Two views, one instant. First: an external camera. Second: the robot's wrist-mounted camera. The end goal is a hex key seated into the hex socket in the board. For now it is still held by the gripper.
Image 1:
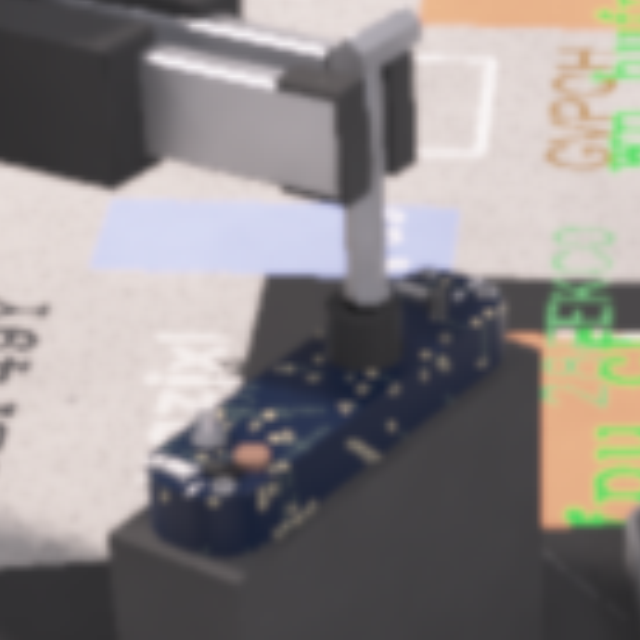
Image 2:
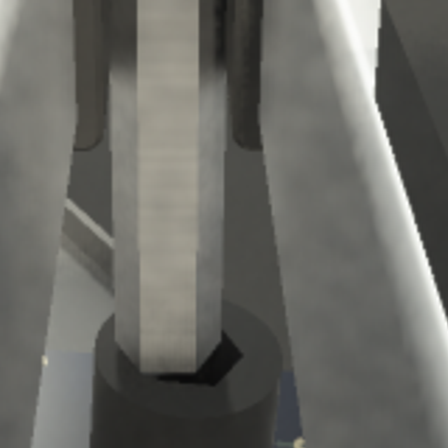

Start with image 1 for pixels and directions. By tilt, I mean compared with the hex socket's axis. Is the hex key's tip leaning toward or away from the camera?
It's leaning toward the camera.
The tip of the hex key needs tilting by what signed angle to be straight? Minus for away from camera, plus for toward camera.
-4°
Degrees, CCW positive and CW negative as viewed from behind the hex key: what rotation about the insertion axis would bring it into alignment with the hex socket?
-4°
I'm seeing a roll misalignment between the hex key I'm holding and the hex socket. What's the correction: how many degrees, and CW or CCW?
4° CW
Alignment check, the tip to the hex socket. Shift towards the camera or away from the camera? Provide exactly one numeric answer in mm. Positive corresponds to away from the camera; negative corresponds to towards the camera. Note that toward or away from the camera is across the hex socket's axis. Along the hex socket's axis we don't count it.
-1.5
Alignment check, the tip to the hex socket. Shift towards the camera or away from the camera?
Towards
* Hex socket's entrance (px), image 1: (363, 303)
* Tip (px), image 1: (367, 298)
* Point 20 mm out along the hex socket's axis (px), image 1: (359, 219)
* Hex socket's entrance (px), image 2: (188, 350)
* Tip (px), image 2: (168, 345)
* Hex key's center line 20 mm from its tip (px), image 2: (168, 147)
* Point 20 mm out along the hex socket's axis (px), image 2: (205, 148)
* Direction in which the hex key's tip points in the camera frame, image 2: [0.00, 0.93, 0.37]
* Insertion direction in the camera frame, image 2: [-0.06, 0.94, 0.34]
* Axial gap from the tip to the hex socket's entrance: 0.4 mm
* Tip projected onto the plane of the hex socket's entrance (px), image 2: (167, 349)
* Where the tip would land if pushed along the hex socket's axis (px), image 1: (367, 300)
